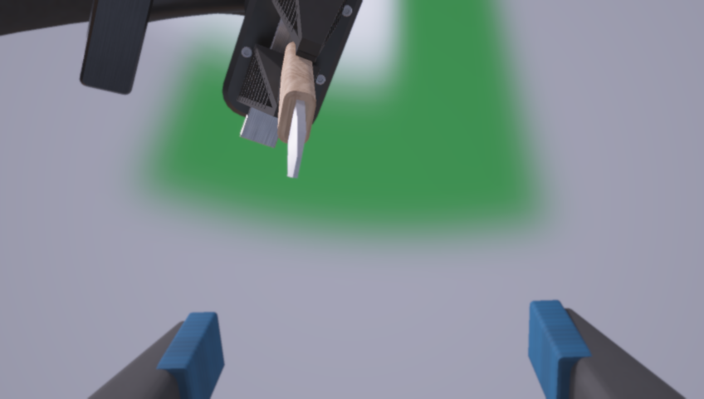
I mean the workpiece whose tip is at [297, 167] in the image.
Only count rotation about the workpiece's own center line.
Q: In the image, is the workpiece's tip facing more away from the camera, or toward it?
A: toward
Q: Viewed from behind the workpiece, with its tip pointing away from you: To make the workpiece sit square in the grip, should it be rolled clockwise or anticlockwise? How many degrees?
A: anticlockwise, 9°
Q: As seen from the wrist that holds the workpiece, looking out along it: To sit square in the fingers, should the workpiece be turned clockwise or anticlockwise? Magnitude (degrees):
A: anticlockwise, 9°
